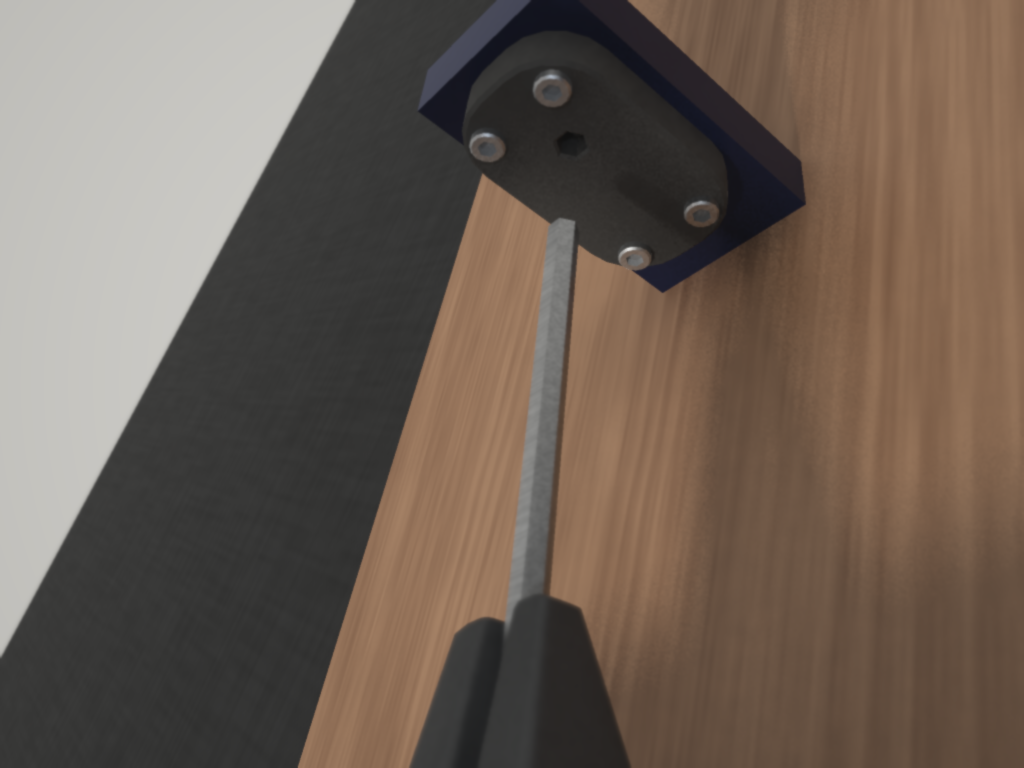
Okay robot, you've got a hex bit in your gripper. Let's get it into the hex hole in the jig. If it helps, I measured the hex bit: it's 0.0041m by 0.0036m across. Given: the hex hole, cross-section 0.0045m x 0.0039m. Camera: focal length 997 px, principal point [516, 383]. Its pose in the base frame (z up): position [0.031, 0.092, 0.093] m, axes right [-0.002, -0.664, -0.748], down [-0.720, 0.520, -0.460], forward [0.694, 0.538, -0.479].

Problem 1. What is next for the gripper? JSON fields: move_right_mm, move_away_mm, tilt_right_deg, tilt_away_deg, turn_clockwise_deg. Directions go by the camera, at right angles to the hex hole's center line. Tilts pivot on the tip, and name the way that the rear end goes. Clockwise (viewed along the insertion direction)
{"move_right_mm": 0.0, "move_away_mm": 0.0, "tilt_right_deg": 0, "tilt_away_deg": 0, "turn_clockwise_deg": 0}
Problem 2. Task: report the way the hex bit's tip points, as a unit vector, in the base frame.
[0.99, -0.15, 0.00]
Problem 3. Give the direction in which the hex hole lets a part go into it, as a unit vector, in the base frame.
[0.99, -0.15, 0.00]
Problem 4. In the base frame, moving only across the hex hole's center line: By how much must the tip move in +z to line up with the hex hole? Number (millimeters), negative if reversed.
0.0
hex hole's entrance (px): [571, 146]
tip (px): [564, 228]
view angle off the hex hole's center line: 39°
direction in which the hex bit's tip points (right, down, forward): [0.10, -0.79, 0.61]
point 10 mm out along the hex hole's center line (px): [566, 194]
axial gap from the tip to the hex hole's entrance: 16.4 mm
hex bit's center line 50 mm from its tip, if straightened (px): [529, 580]
